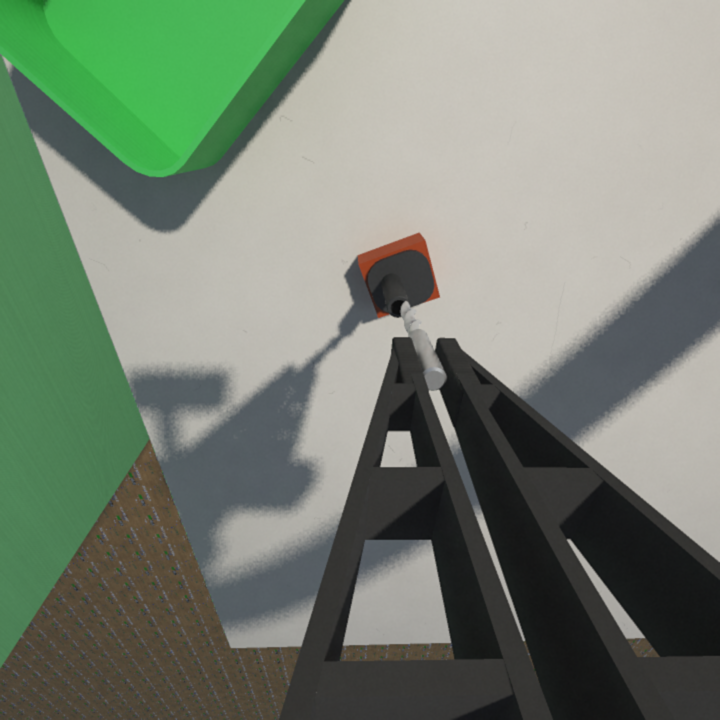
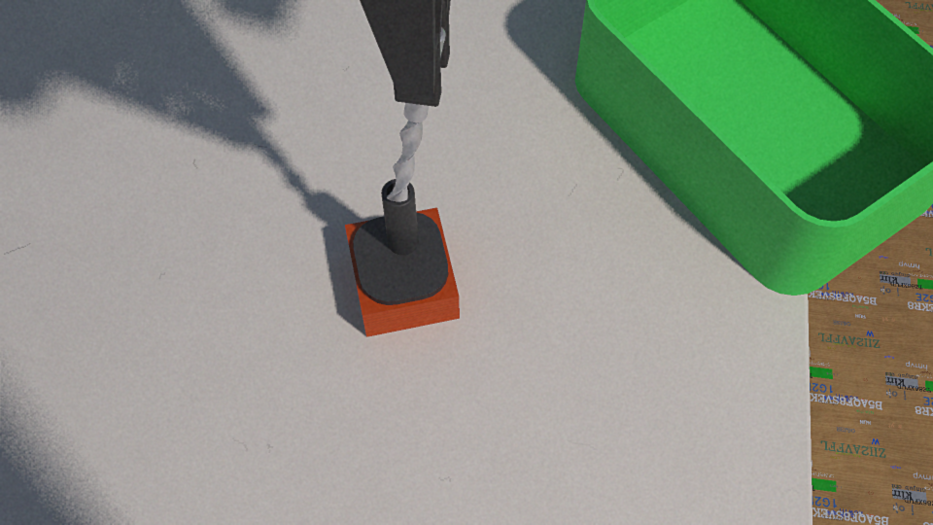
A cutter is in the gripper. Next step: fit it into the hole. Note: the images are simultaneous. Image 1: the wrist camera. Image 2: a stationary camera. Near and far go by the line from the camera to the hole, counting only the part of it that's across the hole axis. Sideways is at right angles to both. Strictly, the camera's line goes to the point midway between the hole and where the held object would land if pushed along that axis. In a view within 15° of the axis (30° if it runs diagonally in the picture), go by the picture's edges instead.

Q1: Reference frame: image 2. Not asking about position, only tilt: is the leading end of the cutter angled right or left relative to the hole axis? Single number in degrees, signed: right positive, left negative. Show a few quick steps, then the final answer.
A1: Leading end at (397, 197)
30 mm back along its center line: (408, 147)
If it were straight, that would be at (392, 149)
The difference has a component of 16.4 px right
At about 3.02 px/mm, that's 16.4 / 3.02 = 5.4 mm
Its rear end leans asin(5.4 / 30) = 10° that way, so its leading end points left
Answer: -10
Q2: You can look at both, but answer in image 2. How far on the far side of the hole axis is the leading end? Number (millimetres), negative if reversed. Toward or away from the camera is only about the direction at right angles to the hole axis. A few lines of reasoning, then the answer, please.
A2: Image 2: leading end at (397, 197), hole at (397, 191)
Image 1: leading end at (406, 308), hole at (398, 307)
Let g be the gap along the axis, d the offset away from image 2's camera, and s the offset to the right in image 2
s ≈ -0.4 mm
In image 2 it looks -2.0 mm out along the axis: 0.54 g + 0.84 d = -2.0
In image 1 it looks 3.8 mm across the axis (right is positive): -1.0 d + 0.09 s = 3.8
Solving: g = 2.3 mm, d = -3.8 mm
Answer: -3.8
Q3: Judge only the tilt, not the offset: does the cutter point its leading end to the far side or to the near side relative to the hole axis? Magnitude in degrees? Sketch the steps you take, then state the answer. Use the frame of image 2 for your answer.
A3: Leading end at (397, 197)
30 mm back along its center line: (408, 147)
If it were straight, that would be at (392, 149)
The difference has a component of 1.6 px to the far side
At about 2.49 px/mm, that's 1.6 / 2.49 = 0.6 mm
Its rear end leans asin(0.6 / 30) = 1° that way, so its leading end points to the near side
Answer: Near side, 1°
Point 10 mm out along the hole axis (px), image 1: (401, 315)
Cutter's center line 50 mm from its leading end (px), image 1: (418, 340)
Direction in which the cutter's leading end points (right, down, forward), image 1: [0.05, -0.36, 0.93]
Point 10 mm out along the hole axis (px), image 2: (396, 176)
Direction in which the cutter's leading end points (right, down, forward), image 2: [-0.18, 0.51, 0.84]
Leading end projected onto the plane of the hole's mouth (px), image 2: (397, 201)
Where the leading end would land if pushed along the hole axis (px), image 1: (406, 306)
